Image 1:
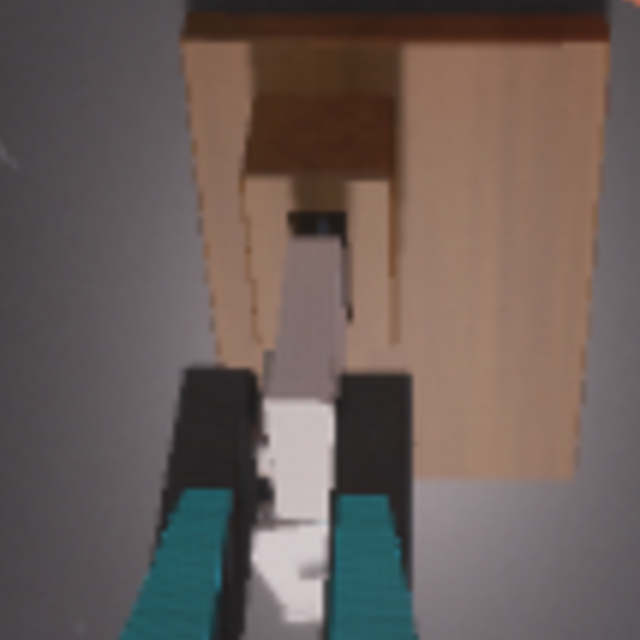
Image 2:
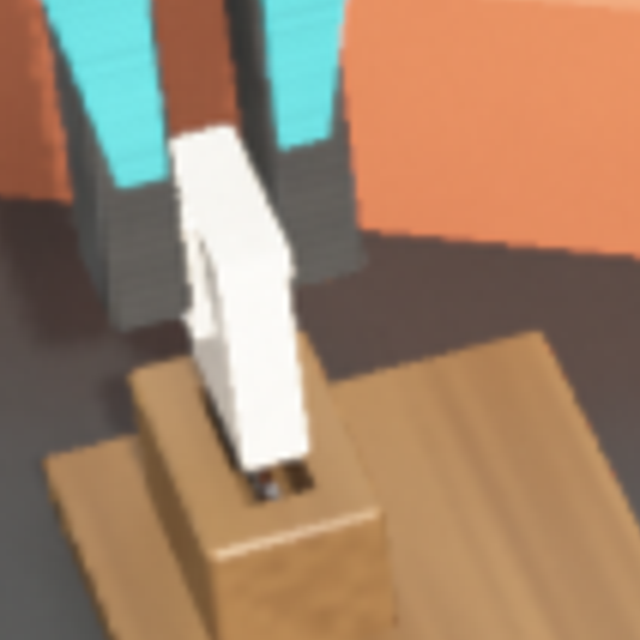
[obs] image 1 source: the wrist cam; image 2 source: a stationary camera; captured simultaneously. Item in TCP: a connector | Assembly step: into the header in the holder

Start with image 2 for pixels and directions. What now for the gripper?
It's lined up and straight, so slide it straight in.

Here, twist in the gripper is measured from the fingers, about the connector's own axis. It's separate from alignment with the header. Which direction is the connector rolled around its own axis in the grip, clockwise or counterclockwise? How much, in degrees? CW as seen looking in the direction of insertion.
0°

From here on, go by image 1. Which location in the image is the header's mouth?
[320, 268]

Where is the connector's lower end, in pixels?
[318, 292]

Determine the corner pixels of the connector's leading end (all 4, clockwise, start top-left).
[287, 236], [342, 237], [347, 344], [296, 343]

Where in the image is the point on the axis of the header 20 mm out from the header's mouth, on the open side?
[305, 443]

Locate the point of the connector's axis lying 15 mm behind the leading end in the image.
[307, 423]

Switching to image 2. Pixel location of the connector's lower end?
[251, 406]

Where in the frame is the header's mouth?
[255, 438]

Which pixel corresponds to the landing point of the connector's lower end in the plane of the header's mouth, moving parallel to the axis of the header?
[255, 438]

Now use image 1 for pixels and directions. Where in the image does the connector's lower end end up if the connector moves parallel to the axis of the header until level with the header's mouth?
[320, 268]
